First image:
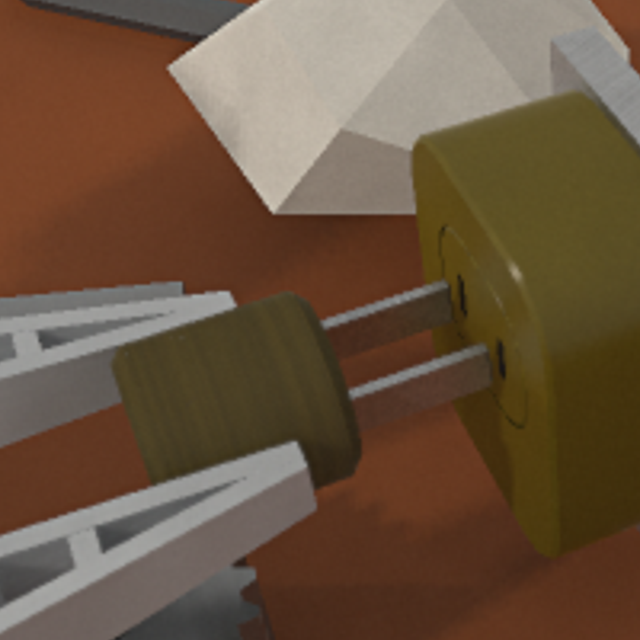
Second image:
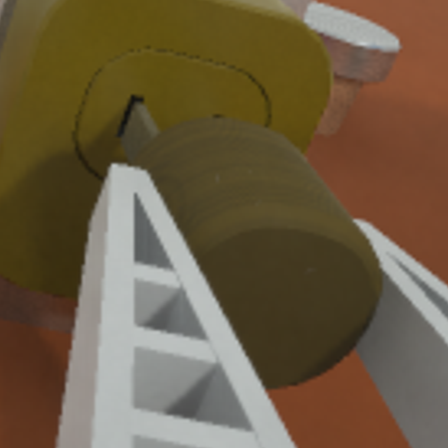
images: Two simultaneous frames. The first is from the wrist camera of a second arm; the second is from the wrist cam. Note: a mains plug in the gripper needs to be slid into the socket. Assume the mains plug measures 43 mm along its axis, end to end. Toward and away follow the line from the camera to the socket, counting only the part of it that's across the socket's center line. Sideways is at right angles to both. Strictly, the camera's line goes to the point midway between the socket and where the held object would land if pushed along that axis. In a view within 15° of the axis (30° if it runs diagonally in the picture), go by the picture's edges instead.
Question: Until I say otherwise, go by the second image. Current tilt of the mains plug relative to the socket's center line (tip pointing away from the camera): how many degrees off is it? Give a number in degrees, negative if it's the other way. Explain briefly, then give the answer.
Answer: If it were straight, the mains plug would be seen about 29° from end-on
It's seen about 29° from end-on
Its rear end leans 29 - 29 = 0°
Answer: 0
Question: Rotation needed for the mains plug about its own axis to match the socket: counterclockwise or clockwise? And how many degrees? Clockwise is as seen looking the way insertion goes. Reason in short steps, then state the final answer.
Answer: Across its tip, its midline runs from x=166, y=151 to x=181, y=112
Matched to the socket, that would run from x=166, y=151 to x=181, y=112
So it's rolled about 0°
Answer: 0°
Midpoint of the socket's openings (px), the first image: x=481, y=326
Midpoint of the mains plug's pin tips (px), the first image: x=469, y=331
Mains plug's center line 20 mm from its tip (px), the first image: x=320, y=383
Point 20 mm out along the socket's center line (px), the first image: x=332, y=378
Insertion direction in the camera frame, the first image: [0.90, -0.32, 0.28]
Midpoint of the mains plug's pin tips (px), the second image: x=174, y=132
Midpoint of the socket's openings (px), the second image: x=171, y=127
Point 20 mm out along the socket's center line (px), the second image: x=209, y=194
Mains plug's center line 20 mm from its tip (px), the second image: x=212, y=201
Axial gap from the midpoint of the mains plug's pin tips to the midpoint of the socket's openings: 1.6 mm
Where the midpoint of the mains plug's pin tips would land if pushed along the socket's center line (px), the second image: x=171, y=127
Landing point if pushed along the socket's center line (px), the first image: x=481, y=327
